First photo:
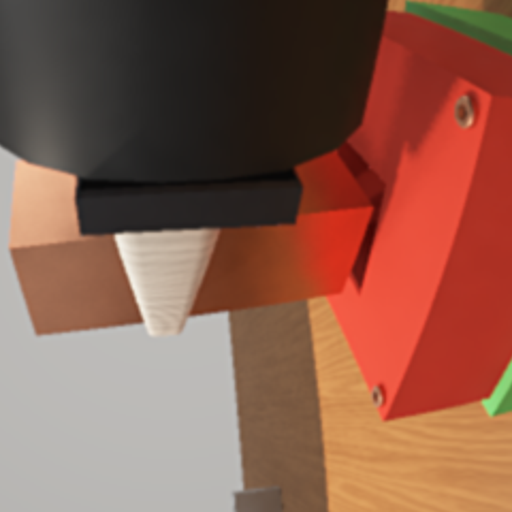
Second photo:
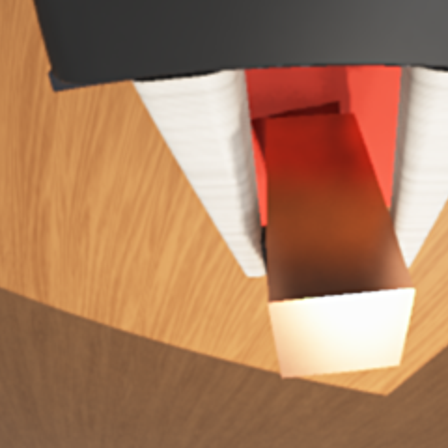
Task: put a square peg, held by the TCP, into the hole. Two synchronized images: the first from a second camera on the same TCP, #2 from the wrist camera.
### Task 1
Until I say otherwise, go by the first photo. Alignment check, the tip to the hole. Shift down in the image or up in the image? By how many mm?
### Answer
0.8 mm up
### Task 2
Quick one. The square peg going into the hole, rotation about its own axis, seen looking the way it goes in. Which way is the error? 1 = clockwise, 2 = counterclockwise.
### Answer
1
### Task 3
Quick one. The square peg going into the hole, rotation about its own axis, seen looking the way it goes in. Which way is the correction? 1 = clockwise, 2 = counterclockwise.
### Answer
2
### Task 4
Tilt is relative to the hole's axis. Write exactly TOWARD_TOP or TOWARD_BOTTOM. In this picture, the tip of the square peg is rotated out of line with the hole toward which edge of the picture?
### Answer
TOWARD_TOP
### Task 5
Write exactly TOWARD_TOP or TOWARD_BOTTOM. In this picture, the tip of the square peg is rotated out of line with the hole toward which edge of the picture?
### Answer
TOWARD_TOP
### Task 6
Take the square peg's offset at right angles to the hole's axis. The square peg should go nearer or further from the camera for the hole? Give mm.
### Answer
Further, 4.3 mm.
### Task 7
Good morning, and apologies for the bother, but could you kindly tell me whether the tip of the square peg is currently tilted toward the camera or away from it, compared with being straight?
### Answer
Away
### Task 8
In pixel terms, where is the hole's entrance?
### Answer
(349, 209)
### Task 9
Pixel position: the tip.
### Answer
(333, 213)
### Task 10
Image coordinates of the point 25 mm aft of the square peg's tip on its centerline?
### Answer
(255, 222)
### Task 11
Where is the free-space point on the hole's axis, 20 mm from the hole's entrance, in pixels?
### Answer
(289, 212)
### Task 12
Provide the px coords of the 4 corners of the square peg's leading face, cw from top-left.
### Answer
(322, 133), (373, 206), (342, 293), (303, 217)
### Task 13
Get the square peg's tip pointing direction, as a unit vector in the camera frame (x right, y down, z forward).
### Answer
[0.98, -0.11, 0.13]
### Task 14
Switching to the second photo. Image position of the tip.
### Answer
(311, 152)
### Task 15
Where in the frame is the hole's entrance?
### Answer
(303, 148)
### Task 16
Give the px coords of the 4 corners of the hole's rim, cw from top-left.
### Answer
(250, 120), (338, 103), (352, 175), (273, 189)
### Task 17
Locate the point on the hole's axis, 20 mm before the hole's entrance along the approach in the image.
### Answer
(302, 175)
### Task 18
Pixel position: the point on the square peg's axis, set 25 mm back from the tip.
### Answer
(317, 188)
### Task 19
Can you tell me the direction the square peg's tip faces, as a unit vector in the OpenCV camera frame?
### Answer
[-0.13, -0.68, 0.72]
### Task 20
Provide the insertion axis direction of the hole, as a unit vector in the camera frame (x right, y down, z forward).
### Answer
[-0.03, -0.69, 0.72]
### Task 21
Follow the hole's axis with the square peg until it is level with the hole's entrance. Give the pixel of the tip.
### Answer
(311, 144)
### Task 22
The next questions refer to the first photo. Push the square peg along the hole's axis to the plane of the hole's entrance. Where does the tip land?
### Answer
(354, 212)
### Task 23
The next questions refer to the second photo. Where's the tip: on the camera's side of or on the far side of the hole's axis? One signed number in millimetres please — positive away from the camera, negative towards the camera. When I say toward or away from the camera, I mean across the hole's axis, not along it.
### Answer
-2.5
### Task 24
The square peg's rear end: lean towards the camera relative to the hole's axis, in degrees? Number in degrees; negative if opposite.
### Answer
1
